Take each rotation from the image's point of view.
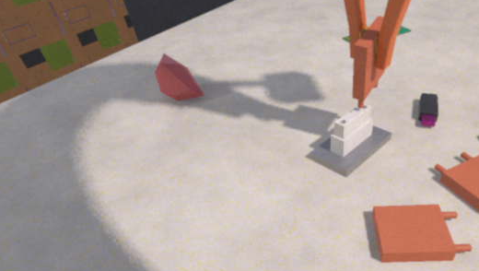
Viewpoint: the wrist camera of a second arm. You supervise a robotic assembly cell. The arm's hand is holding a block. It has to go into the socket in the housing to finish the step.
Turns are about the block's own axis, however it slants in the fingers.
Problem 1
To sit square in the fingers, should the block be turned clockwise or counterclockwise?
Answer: Clockwise
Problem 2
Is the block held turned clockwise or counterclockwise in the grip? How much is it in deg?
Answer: 11° counterclockwise
